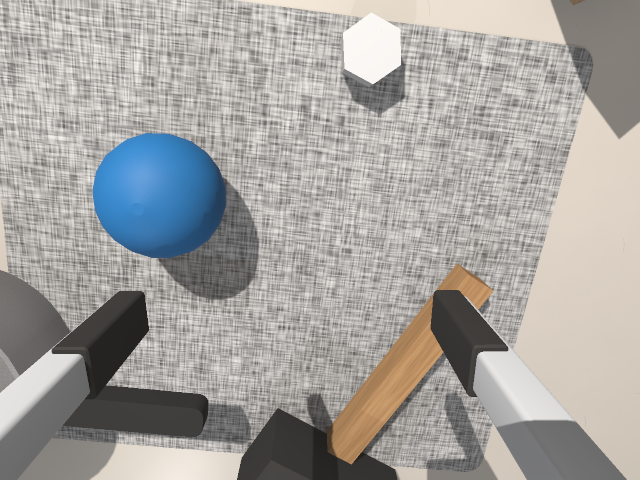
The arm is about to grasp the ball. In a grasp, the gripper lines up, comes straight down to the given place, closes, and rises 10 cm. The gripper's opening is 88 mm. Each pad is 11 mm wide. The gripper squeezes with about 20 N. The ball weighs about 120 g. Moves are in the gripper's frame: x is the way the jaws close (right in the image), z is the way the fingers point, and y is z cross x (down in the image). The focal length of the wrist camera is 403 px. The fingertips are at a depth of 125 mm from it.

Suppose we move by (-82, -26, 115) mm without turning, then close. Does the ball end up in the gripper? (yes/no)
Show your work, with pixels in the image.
Open fingertips: (76, 178) and (233, 178)
Their height above the table: 42 mm
Way in: clear.
The fingers overlap it by 29 mm from their tips.
Width at the pads: 69 mm
Once gripped, the pads press on it about 15° from head-on.
Weight: about 120 g
Center of mass: (163, 196), 12 mm horizontally from the middle of where it's gripped
The pads can hold that.
Answer: yes

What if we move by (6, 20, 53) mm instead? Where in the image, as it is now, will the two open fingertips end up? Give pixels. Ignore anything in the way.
(213, 299) and (408, 298)

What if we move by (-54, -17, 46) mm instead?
(53, 222) and (272, 222)

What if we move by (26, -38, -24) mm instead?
(201, 205) and (588, 205)

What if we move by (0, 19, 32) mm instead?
(185, 318) and (405, 317)

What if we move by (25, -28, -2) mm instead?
(222, 225) and (528, 225)

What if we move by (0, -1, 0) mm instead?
(147, 309) and (431, 307)

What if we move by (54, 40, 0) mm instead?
(321, 418) and (579, 416)
